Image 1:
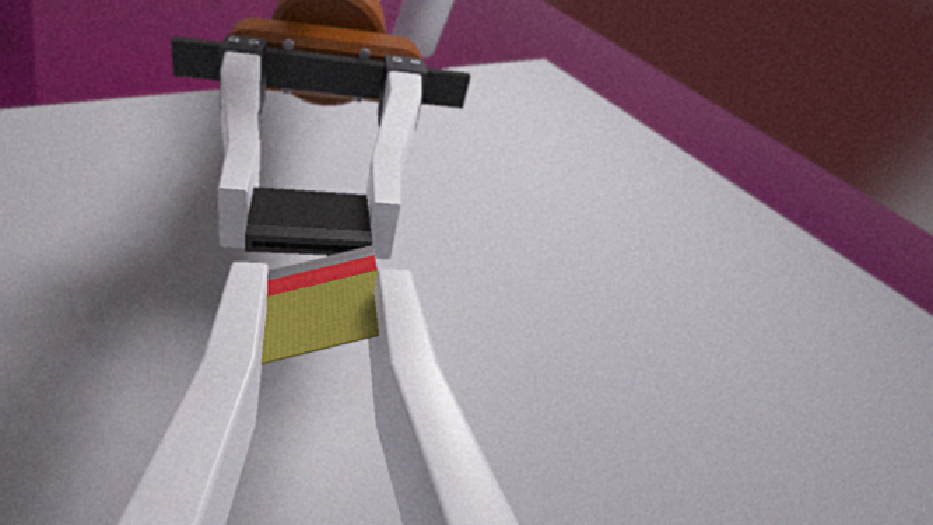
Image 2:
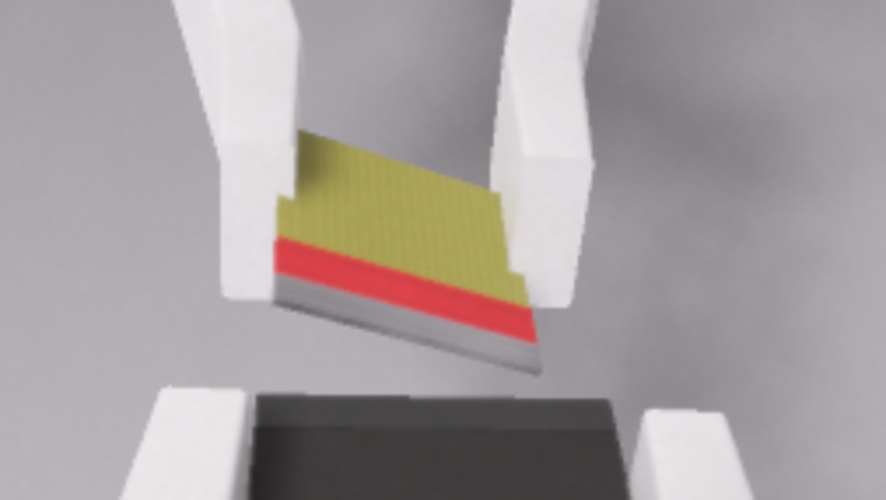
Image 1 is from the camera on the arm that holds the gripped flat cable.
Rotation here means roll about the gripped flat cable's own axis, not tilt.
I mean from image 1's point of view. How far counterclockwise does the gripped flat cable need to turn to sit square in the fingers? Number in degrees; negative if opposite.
-19
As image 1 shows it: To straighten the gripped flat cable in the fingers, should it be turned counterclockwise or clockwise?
Clockwise
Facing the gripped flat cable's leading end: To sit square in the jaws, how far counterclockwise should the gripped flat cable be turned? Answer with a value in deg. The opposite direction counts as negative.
19
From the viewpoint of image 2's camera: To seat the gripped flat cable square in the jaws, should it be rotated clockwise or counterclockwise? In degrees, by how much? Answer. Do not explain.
Counterclockwise, 19°
